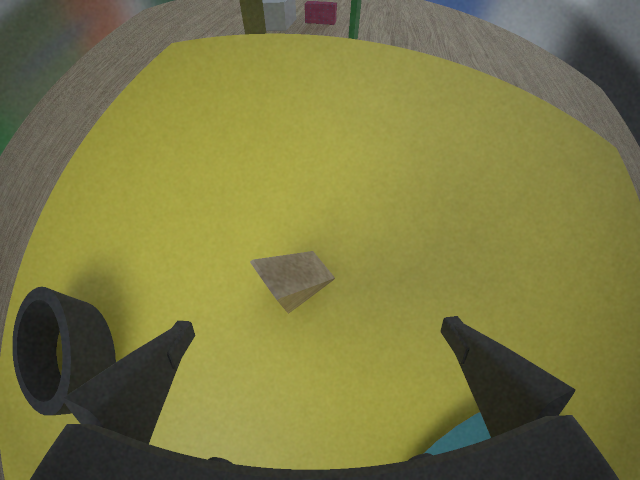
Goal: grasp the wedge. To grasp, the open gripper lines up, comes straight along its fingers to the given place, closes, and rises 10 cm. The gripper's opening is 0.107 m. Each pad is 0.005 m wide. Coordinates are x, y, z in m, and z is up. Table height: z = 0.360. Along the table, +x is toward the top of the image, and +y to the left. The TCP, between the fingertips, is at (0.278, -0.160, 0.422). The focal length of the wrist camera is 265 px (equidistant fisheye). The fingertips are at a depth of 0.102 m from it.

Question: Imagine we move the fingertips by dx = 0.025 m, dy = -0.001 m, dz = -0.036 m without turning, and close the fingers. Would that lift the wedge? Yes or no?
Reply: No

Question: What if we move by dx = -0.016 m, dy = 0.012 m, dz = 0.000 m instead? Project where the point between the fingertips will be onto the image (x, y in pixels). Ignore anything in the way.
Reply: (286, 372)

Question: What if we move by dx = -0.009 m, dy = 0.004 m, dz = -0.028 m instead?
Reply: (308, 354)

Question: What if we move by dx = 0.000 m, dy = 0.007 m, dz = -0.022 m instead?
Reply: (304, 335)

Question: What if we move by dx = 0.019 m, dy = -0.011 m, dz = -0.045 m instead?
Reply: (336, 305)
